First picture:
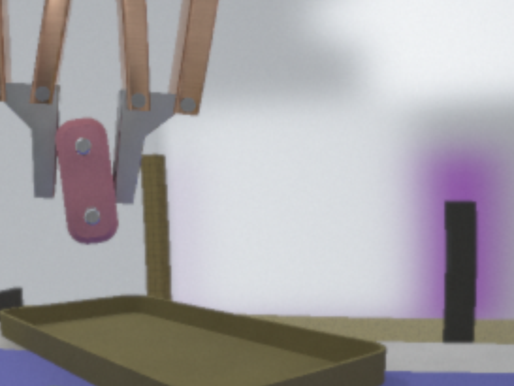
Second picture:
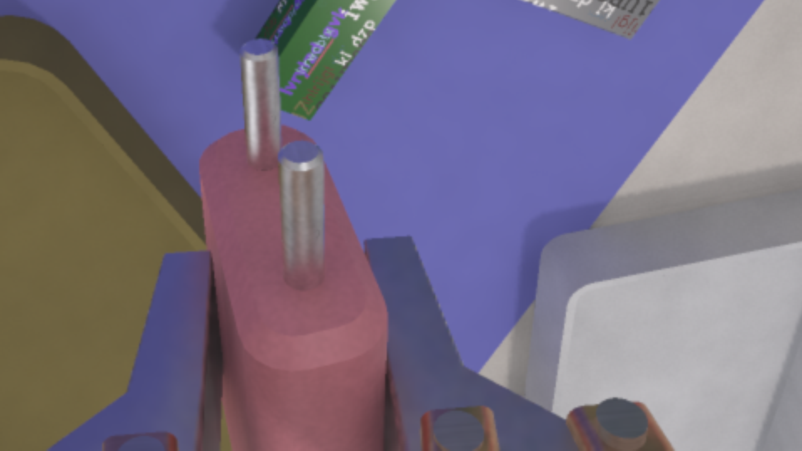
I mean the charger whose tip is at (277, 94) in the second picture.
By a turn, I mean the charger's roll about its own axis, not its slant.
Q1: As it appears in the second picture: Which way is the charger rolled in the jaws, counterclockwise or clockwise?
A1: Counterclockwise

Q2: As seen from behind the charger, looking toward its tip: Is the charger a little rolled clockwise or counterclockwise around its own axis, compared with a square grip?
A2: Clockwise

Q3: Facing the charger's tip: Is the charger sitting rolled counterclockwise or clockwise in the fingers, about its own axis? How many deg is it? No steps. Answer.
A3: 11.2° counterclockwise

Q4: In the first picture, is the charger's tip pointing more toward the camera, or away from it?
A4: Toward
